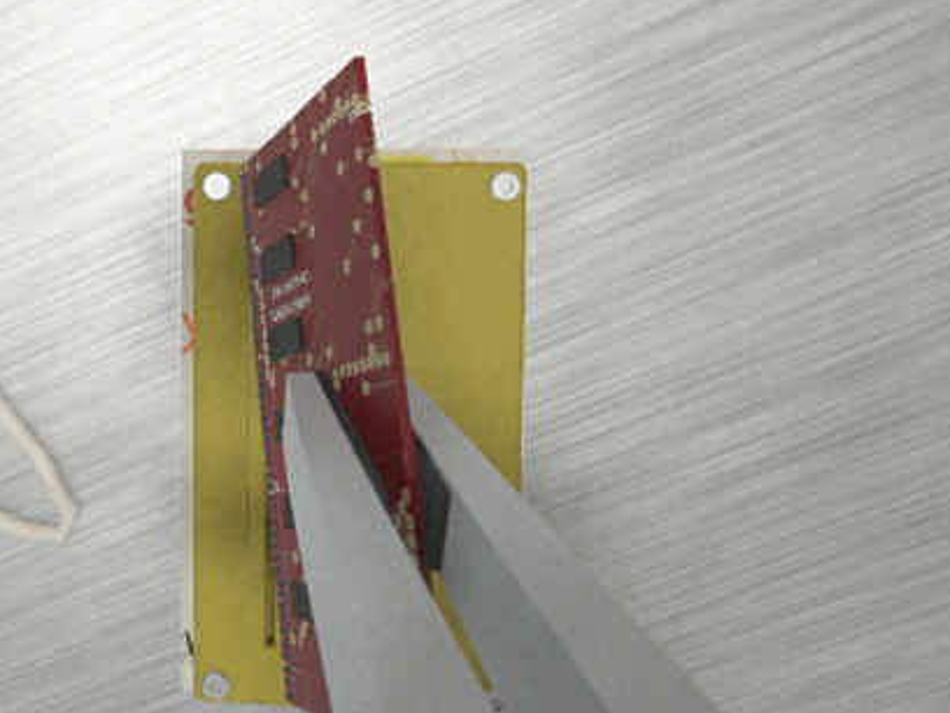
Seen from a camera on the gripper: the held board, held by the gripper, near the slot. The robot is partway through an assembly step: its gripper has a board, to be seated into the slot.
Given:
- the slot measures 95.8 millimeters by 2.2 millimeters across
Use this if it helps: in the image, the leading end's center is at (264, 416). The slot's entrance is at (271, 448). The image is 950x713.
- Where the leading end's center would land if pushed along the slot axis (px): (253, 359)
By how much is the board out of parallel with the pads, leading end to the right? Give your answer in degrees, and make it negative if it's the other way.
-9
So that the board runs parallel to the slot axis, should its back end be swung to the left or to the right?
Left
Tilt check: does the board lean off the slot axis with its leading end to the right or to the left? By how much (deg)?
16° left
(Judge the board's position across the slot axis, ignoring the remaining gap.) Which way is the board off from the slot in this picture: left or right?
left
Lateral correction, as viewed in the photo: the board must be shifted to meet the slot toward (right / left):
Right
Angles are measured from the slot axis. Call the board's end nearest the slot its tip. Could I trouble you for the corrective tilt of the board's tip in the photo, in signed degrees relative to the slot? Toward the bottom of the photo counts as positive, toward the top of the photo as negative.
-19°
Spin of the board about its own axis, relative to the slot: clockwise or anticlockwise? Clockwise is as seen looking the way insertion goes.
Anticlockwise
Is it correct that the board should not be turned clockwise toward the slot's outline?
No
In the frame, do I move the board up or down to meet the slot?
down
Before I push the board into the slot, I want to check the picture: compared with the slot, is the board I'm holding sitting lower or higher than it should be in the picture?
higher
